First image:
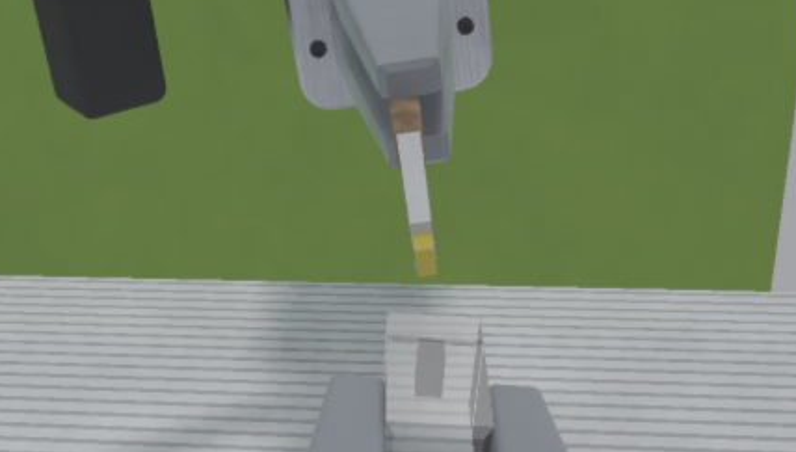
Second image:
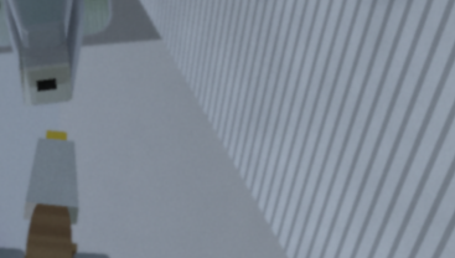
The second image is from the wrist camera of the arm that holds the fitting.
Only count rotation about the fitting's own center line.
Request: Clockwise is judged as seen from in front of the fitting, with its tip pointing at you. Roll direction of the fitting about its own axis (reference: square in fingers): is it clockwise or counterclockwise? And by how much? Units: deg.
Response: 0 degrees
